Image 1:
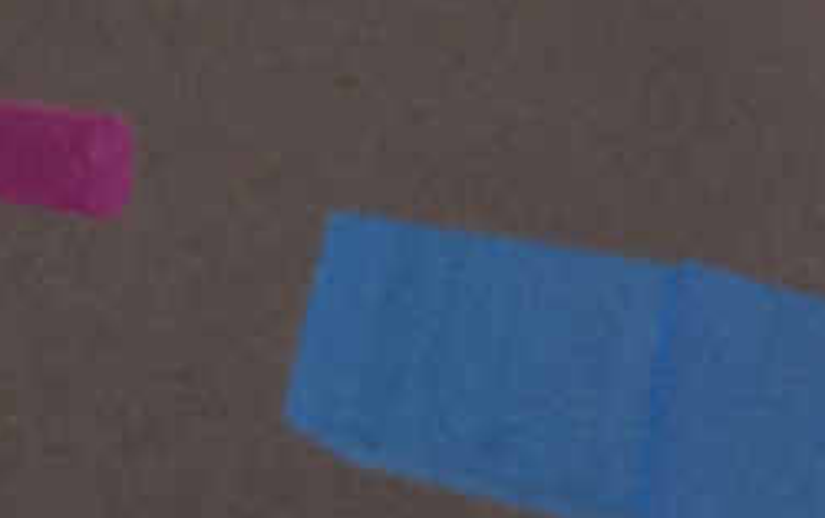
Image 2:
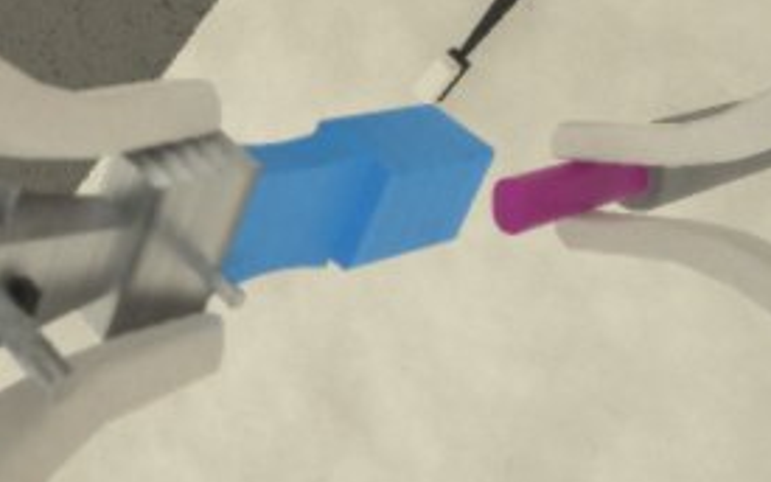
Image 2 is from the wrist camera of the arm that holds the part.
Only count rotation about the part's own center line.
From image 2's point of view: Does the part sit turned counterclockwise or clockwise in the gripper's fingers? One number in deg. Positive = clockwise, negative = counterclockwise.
28
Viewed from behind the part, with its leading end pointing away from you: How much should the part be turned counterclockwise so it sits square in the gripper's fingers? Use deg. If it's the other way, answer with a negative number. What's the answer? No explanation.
28
